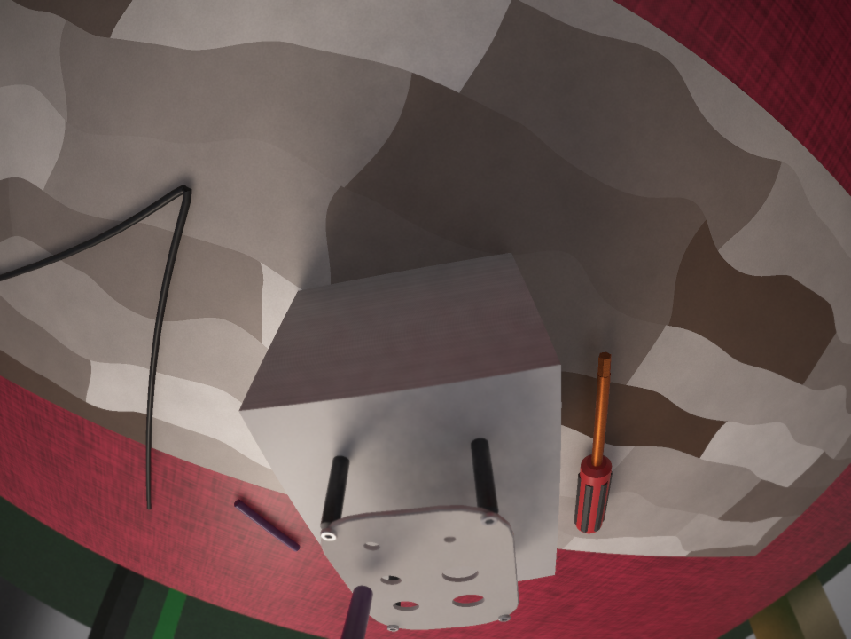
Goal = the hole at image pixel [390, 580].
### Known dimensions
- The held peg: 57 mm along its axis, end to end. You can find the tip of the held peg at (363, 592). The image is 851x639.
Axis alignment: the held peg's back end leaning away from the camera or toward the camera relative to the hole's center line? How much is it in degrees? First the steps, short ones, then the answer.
If it were straight, the held peg would be seen about 65° from end-on
It's seen about 35° from end-on
Its back end leans 65 - 35 = 30° toward the camera, so its tip points away from the camera
Answer: 30° toward
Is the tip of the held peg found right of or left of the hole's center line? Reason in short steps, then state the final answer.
Tip at (363, 592), hole at (390, 580)
Gap along the axis ≈ 4.5 mm
Pushed straight in, it lands at (364, 579)
Its miss has a component of 26.5 px left
Scale that way ≈ 3.47 px/mm
Offset = 26.5 / 3.47 = 7.6 mm
Answer: Left
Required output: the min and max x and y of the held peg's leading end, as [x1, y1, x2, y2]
[355, 585, 371, 598]
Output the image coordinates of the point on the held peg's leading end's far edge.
(362, 598)
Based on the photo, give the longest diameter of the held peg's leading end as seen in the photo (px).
17
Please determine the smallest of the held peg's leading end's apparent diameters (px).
13
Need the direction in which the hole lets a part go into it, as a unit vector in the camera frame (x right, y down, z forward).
[-0.01, -0.51, 0.86]
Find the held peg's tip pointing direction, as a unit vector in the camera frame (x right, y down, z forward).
[0.00, 0.00, 1.00]
